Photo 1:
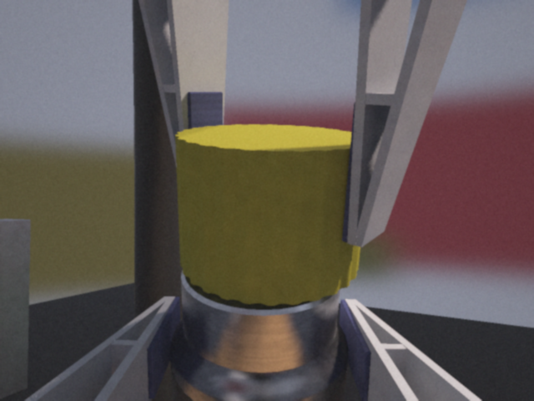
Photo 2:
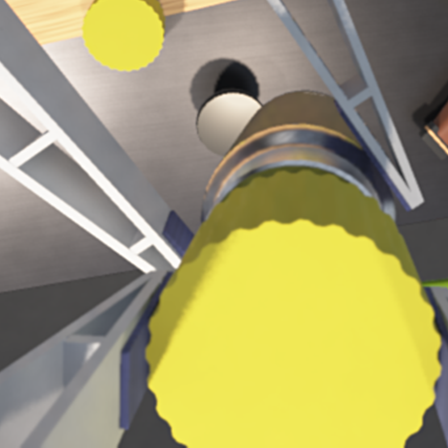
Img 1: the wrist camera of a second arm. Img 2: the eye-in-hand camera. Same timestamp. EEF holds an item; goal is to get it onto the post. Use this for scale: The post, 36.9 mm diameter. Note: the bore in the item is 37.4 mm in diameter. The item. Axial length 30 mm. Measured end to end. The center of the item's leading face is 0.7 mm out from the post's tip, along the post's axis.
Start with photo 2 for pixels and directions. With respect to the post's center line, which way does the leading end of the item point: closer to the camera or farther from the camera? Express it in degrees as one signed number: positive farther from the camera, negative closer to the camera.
0
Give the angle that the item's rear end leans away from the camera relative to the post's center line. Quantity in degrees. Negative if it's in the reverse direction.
0
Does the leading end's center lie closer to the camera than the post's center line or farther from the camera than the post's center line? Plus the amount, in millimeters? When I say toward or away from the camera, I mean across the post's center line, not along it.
Farther, 4.2 mm
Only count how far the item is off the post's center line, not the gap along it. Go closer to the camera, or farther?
Closer.
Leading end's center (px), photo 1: (269, 258)
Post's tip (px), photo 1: (261, 268)
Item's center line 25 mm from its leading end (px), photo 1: (272, 156)
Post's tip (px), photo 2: (295, 255)
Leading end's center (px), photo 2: (299, 278)
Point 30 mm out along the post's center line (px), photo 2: (289, 332)
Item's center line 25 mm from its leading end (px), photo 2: (294, 344)
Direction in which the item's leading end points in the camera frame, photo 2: [-0.01, -0.17, 0.98]
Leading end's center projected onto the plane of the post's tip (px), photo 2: (299, 276)
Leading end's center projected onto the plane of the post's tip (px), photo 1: (269, 260)
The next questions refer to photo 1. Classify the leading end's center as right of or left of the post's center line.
Right
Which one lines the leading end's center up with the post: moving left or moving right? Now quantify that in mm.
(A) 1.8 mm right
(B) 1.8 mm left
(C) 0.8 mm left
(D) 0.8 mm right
B
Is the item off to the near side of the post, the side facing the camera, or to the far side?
far
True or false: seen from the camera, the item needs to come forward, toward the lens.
True
